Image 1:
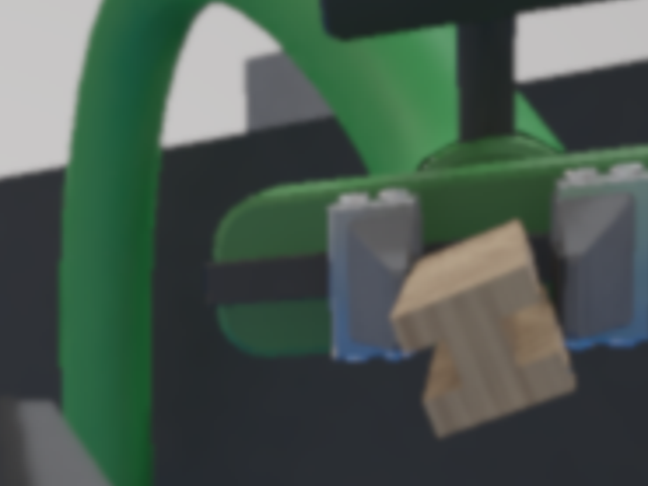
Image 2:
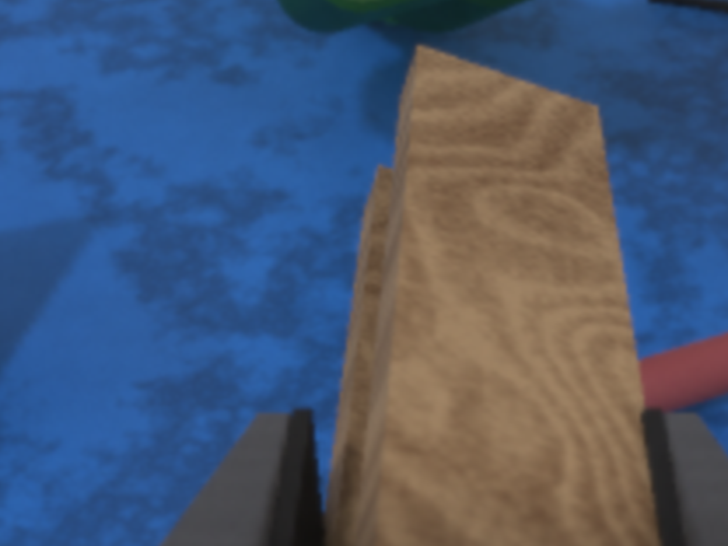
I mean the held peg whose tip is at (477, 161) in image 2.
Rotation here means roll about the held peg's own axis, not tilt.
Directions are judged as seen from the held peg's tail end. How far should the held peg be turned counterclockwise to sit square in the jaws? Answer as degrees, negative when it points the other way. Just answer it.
19.3
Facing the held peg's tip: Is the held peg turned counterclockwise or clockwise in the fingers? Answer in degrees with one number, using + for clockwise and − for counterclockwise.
-19.3
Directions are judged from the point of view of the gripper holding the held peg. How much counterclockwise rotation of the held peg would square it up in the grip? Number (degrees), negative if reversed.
19.3
